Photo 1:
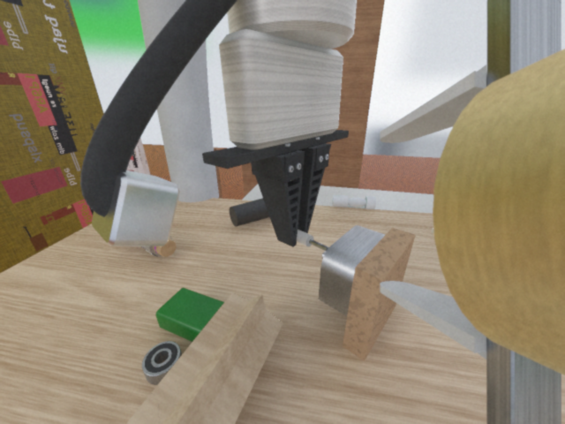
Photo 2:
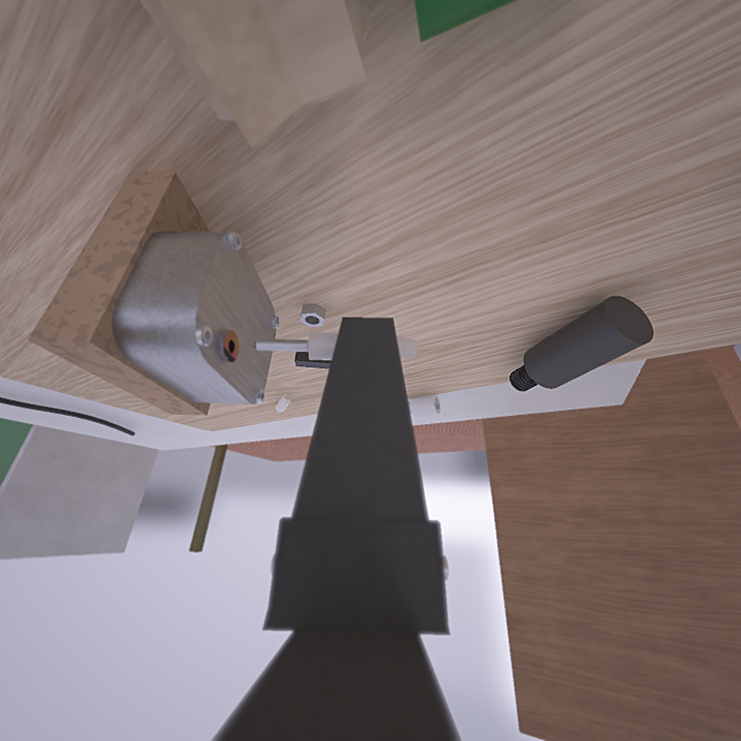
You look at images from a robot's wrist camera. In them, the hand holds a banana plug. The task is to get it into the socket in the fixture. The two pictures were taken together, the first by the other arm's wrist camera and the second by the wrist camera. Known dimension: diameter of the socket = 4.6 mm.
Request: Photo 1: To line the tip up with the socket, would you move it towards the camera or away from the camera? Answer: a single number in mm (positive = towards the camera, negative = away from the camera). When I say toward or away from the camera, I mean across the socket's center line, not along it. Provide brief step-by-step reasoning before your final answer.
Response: Photo 1: tip at (328, 249), socket at (334, 251)
Photo 2: tip at (255, 344), socket at (231, 346)
Let g be the gap along the axis, d the offset away from photo 1's camera, and s the offset downward in photo 1
s ≈ 0.3 mm
In photo 1 it looks 4.7 mm out along the axis: 0.93 g - 0.37 d = 4.7
In photo 2 it looks 7.4 mm out along the axis: 0.9 g + 0.43 d - 0.06 s = 7.4
Solving: g = 6.5 mm, d = 3.6 mm
=> +3.6

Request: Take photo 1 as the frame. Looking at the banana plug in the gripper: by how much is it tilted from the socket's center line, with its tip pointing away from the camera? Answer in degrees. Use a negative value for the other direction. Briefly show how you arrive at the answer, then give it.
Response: Tip at (328, 249)
30 mm back along its center line: (299, 236)
If it were straight, that would be at (296, 235)
The difference has a component of 2.5 px away from the camera
At about 0.63 px/mm, that's 2.5 / 0.63 = 4.0 mm
Its tail end leans asin(4.0 / 30) = 8° that way, so its tip points towards the camera
=> -8
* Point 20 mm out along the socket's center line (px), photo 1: (311, 241)
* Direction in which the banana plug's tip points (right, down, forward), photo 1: [0.67, 0.26, -0.69]
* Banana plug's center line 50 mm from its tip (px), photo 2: (401, 347)
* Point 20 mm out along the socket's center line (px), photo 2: (292, 348)
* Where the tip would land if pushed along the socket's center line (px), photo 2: (236, 343)
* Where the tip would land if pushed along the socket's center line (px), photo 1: (336, 252)
